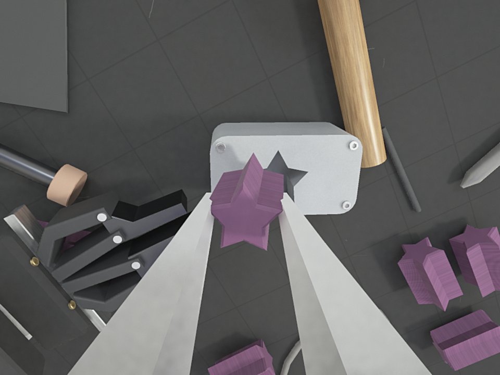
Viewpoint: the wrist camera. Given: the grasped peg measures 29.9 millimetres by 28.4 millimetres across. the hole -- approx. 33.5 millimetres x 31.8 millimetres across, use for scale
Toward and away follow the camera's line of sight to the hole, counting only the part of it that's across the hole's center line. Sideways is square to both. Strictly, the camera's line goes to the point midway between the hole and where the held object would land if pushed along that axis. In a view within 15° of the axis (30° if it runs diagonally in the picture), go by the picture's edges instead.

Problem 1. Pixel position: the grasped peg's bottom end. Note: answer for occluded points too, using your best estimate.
[253, 182]
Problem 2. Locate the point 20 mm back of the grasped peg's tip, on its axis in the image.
[249, 197]
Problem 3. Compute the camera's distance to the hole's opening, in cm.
18.0 cm
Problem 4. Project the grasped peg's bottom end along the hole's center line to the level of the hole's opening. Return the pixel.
[251, 175]
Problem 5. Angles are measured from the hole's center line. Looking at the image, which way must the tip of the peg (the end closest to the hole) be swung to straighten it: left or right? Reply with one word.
left
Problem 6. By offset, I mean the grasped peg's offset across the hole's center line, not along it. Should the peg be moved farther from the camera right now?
Yes
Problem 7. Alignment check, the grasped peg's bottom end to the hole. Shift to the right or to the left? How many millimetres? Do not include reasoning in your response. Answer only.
11.5 mm right
